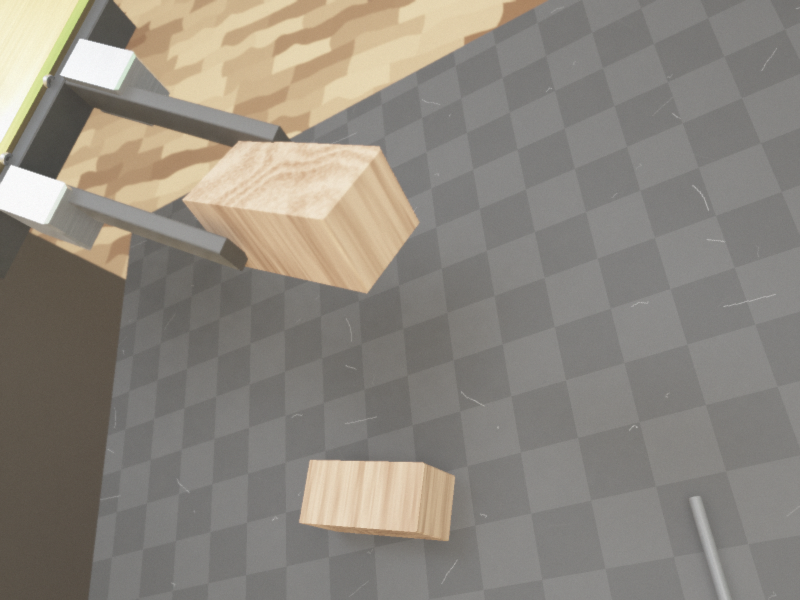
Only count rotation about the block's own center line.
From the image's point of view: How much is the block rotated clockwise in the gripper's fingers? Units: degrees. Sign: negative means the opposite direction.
19
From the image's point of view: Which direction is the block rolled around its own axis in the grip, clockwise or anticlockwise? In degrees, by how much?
clockwise, 19 degrees
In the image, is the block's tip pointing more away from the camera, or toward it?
toward
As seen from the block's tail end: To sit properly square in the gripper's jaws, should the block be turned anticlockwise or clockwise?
clockwise
